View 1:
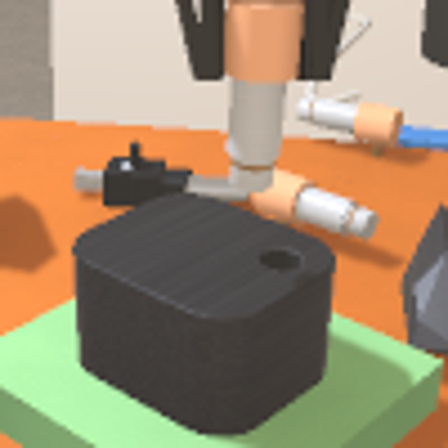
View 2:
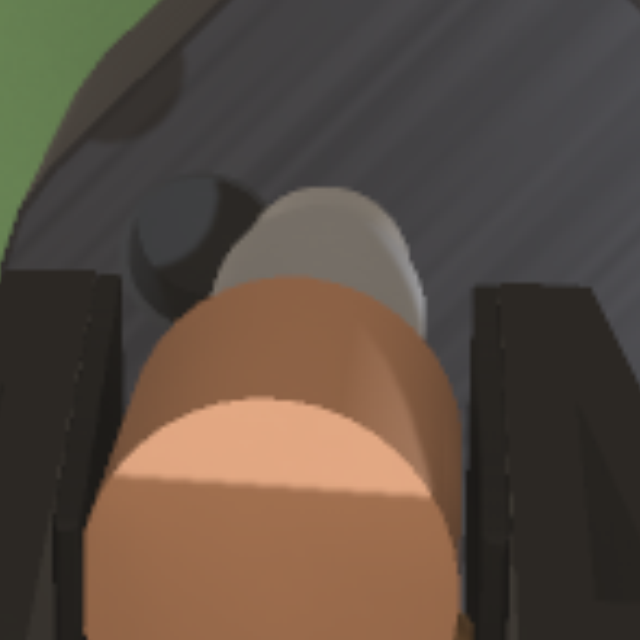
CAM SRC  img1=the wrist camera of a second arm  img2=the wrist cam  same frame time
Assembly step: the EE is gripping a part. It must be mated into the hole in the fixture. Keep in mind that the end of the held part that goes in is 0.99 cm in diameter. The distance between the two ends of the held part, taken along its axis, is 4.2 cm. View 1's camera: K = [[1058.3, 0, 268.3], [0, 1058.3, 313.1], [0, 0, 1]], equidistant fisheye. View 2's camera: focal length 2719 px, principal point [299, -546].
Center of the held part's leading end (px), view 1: [251, 184]
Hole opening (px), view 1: [281, 258]
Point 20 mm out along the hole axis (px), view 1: [285, 183]
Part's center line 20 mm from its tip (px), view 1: [257, 100]
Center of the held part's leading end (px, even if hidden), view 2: [326, 268]
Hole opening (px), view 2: [202, 255]
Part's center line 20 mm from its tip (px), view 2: [303, 394]
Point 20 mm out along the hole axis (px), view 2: [179, 355]
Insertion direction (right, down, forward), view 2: [0.03, 0.00, 1.00]
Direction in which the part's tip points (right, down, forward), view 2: [0.07, -0.02, 1.00]
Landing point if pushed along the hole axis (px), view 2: [334, 165]
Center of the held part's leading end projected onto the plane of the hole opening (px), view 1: [247, 272]
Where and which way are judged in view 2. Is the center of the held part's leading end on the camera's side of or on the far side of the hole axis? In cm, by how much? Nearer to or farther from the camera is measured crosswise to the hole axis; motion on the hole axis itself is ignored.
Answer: 0.75 cm to the camera's side
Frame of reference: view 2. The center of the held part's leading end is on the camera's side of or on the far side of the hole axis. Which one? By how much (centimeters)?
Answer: 0.75 cm to the camera's side
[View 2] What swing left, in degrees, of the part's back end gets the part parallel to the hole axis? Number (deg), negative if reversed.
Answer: -2
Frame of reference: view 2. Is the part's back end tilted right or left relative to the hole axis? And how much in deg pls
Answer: 2° left
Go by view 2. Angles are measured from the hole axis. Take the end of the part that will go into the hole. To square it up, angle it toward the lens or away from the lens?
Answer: Away from the lens
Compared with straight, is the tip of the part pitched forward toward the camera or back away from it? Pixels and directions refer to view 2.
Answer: The tip is pitched forward toward the camera.
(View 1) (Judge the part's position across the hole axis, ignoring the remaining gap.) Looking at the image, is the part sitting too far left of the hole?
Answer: Yes
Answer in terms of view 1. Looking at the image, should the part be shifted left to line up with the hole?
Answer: No
